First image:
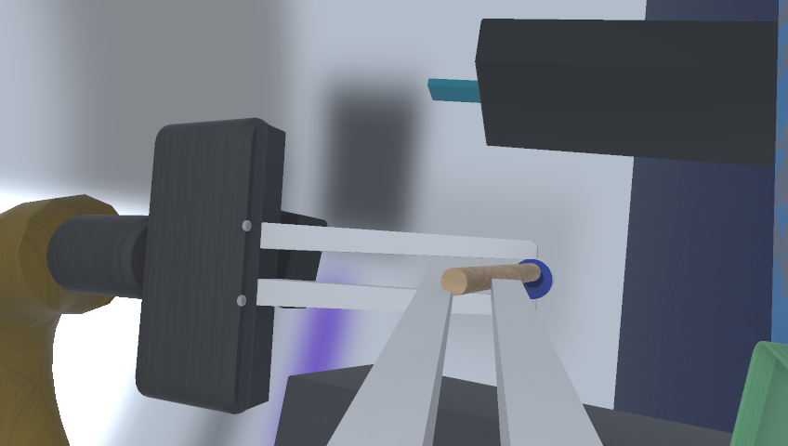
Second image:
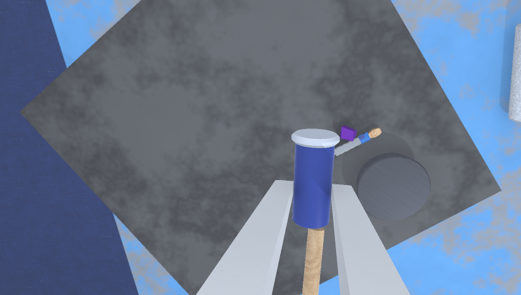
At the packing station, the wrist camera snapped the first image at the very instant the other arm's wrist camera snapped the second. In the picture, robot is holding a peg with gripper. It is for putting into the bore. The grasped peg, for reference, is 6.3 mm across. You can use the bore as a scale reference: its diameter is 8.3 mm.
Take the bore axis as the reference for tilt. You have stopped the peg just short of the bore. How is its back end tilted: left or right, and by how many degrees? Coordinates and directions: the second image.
Left, 2°

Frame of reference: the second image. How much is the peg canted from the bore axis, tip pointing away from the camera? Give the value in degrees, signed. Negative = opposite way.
12

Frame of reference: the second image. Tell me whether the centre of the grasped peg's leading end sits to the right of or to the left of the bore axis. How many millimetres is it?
Right, 2.5 mm

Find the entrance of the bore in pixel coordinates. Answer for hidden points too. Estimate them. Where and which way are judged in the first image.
[531, 279]

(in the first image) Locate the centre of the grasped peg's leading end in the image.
[531, 272]

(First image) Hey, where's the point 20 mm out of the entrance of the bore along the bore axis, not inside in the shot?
[530, 280]

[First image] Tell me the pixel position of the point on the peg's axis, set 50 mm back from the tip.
[484, 277]

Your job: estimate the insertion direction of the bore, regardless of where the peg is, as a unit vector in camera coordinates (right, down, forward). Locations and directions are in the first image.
[0.28, 0.09, 0.96]

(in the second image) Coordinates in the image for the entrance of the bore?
[310, 219]

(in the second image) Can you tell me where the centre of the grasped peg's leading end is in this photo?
[316, 228]

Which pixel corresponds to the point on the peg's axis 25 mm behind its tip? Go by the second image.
[310, 289]

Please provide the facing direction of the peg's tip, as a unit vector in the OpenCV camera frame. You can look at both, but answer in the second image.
[0.08, -0.99, -0.08]

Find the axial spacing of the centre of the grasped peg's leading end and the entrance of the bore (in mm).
3.3 mm

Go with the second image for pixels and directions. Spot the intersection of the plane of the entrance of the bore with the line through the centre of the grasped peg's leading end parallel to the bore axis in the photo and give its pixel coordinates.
[316, 220]

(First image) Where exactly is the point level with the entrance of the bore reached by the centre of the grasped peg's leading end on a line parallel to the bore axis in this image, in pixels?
[531, 272]
